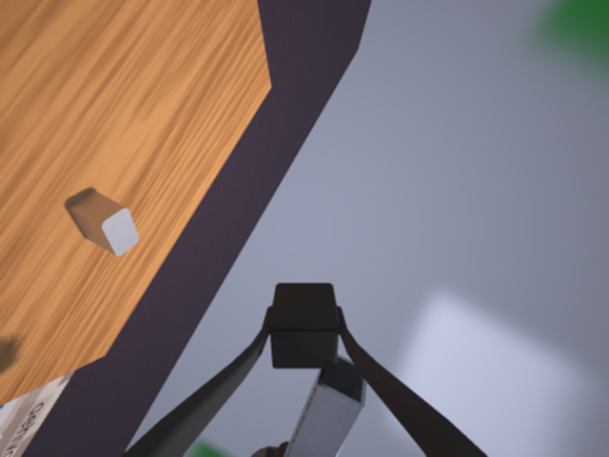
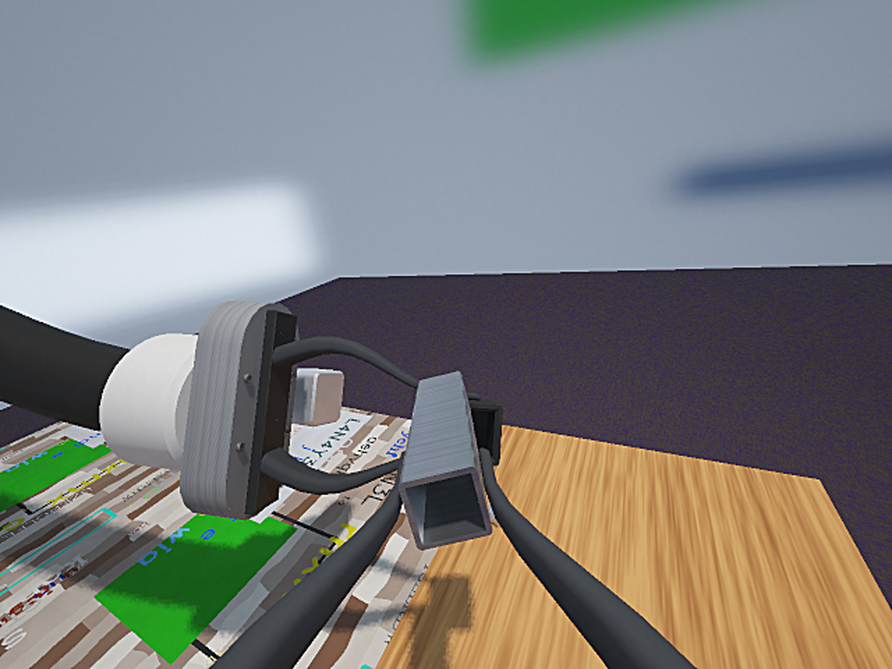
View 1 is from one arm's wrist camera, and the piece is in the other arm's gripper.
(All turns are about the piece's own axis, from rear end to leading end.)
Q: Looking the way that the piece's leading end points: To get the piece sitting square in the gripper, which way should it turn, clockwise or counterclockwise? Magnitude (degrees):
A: clockwise, 13 degrees
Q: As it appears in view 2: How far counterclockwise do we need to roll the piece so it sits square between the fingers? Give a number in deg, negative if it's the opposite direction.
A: -13
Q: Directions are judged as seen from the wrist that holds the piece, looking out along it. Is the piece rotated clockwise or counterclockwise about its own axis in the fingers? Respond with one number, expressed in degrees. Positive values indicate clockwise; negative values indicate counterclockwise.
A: -13
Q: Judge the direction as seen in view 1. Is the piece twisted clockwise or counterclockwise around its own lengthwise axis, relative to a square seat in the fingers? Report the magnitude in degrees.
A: clockwise, 13 degrees
